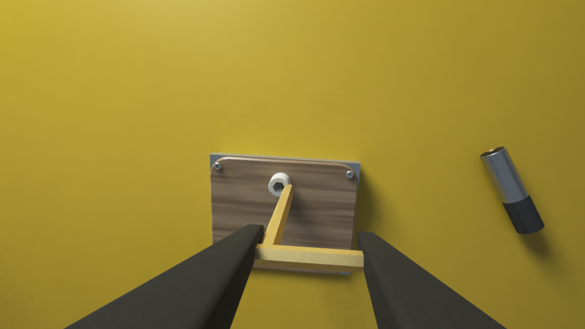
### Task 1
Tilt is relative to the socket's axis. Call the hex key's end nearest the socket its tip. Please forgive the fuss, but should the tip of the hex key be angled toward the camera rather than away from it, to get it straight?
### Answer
Yes
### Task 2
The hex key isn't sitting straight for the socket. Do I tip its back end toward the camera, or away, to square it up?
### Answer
Away
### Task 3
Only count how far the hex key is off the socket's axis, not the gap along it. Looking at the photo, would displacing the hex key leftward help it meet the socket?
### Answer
Yes
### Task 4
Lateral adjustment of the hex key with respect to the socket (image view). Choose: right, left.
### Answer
Left
